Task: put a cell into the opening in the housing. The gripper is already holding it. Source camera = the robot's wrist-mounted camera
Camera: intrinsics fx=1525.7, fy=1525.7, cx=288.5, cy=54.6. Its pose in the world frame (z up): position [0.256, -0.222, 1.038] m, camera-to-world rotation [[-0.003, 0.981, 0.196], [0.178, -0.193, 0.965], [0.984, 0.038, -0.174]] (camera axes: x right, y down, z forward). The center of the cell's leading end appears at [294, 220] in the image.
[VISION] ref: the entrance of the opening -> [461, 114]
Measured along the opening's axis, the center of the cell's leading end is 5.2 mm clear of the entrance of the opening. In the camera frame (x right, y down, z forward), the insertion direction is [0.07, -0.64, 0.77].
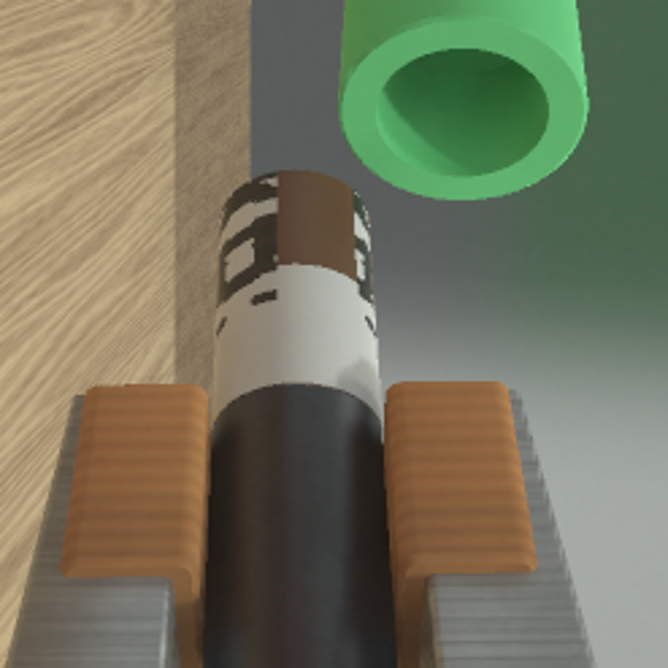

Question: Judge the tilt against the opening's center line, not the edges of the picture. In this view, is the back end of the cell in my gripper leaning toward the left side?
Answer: No
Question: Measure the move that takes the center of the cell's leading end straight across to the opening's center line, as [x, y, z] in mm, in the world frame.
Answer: [-8.3, -2.8, 16.1]
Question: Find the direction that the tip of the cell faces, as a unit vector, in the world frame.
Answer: [-0.47, 0.87, -0.16]
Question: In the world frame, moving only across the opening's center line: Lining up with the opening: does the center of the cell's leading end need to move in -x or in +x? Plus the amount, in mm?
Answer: 8.3 mm -x
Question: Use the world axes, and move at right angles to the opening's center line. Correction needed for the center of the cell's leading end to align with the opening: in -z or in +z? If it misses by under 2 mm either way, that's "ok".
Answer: +z
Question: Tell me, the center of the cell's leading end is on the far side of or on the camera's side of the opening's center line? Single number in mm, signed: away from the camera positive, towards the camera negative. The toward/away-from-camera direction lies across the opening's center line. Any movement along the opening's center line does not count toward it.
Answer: 9.7
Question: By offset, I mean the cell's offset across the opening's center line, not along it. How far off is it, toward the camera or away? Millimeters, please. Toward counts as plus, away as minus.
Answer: -9.7 mm
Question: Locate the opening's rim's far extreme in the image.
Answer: [456, 176]
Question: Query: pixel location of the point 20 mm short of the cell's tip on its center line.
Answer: [296, 388]
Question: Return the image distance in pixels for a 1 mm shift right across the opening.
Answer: 10.7
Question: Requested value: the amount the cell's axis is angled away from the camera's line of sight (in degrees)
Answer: 46
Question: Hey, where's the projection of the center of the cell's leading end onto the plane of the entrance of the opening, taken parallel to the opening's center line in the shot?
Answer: [297, 182]
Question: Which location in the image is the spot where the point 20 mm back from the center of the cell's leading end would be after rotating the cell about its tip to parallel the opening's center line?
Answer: [278, 388]
